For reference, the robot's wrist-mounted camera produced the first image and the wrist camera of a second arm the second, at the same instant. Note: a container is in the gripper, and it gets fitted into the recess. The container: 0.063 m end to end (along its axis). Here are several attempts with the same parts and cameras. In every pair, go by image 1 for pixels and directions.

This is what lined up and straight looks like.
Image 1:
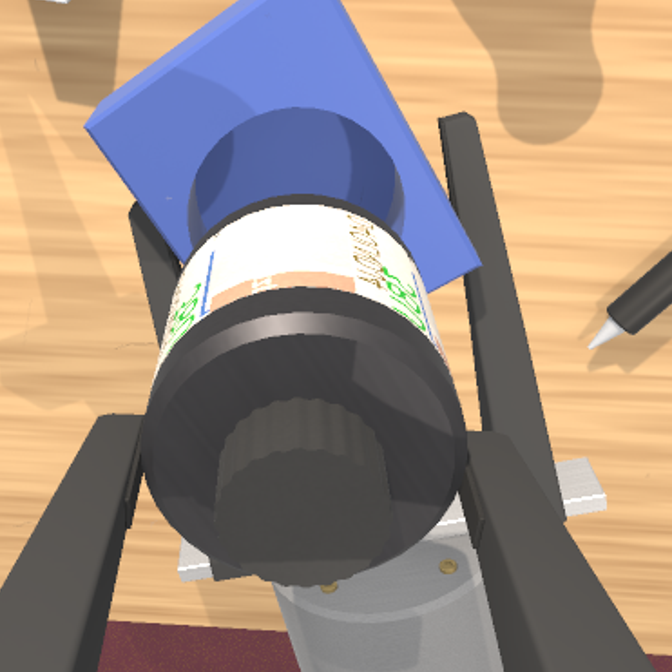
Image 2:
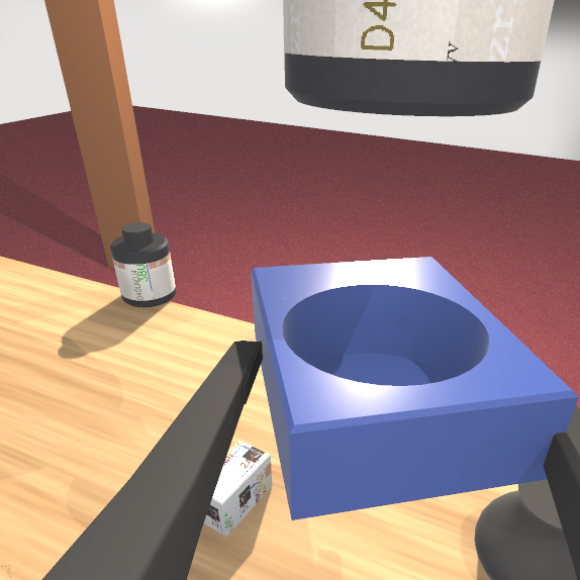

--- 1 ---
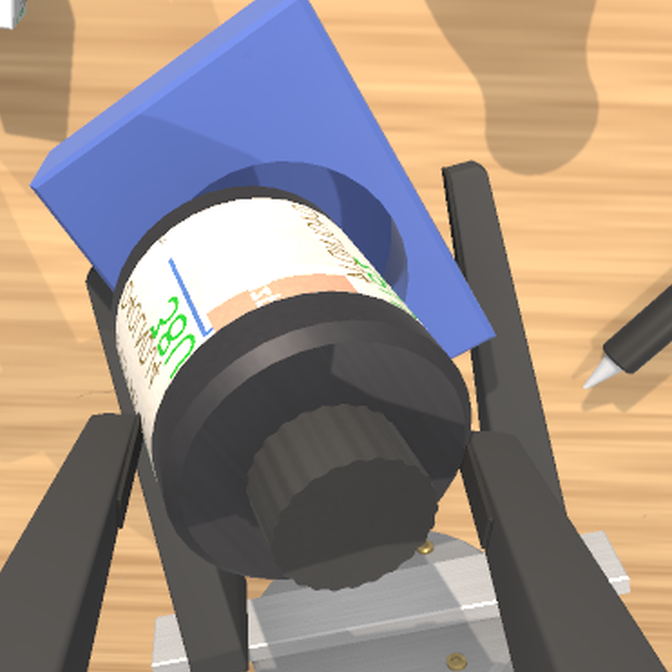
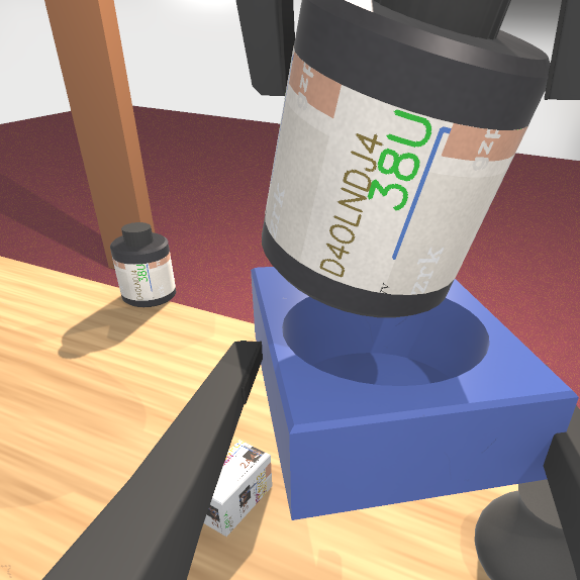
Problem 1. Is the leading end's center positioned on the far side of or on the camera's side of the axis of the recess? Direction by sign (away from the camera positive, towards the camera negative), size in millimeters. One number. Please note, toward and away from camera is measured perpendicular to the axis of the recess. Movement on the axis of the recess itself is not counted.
-3.7
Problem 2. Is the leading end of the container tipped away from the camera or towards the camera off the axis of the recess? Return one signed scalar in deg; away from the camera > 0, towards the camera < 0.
-5
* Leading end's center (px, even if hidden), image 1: (233, 302)

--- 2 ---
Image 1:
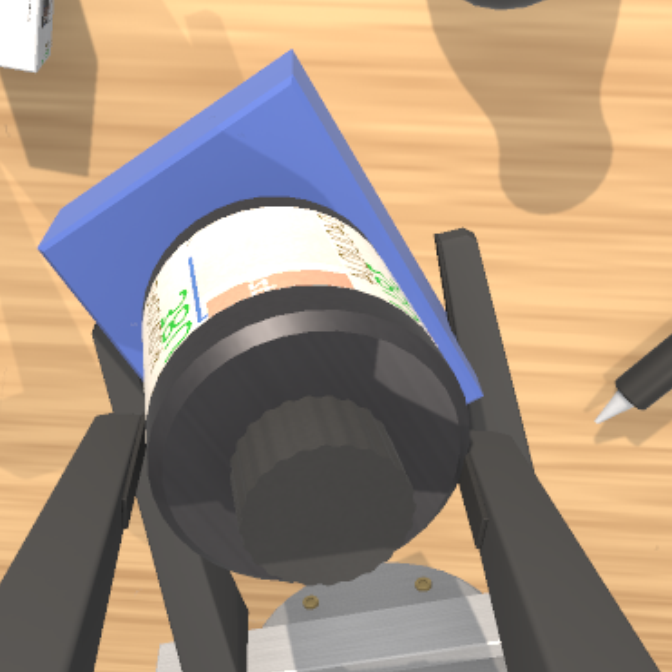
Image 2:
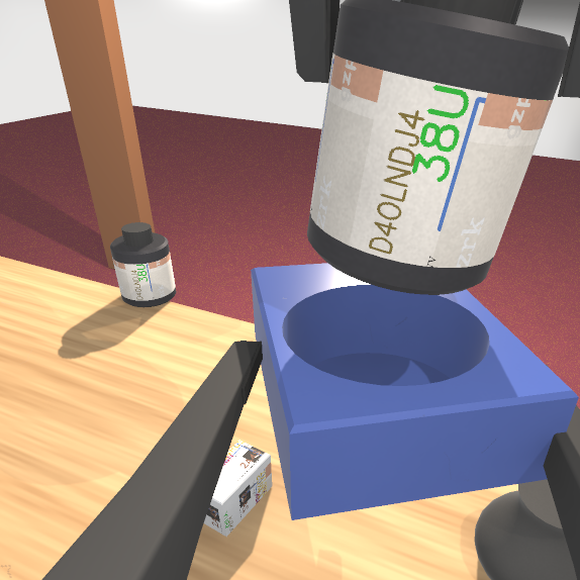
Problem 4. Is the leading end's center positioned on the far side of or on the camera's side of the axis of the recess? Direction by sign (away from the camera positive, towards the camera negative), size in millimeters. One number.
-13.9
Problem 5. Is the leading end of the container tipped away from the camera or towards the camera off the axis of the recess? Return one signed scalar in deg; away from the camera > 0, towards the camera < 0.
1
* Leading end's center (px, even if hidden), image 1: (264, 313)
